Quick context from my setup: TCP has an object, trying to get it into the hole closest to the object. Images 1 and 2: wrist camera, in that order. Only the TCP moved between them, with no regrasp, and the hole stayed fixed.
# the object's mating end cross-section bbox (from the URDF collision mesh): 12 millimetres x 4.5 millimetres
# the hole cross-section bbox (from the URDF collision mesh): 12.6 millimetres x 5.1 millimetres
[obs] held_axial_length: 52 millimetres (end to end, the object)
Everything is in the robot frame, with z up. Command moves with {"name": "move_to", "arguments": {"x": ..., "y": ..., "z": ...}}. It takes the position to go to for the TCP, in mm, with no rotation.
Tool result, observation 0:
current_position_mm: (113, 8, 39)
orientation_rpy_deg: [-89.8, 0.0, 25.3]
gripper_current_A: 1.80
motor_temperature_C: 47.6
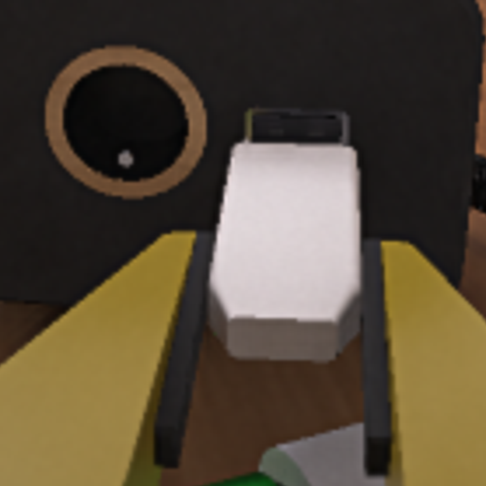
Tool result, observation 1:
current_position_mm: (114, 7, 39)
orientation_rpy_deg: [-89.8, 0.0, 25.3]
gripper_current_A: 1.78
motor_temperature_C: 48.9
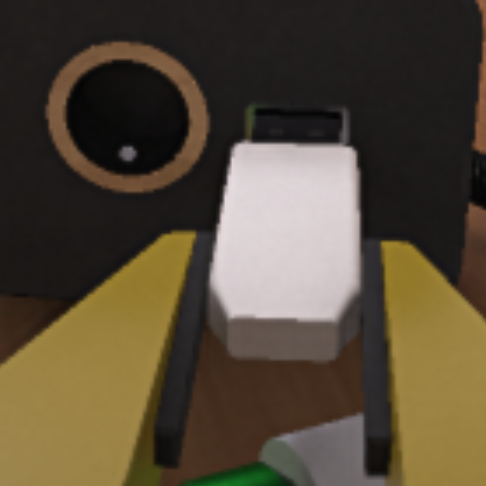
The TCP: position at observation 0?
(113, 8, 39)
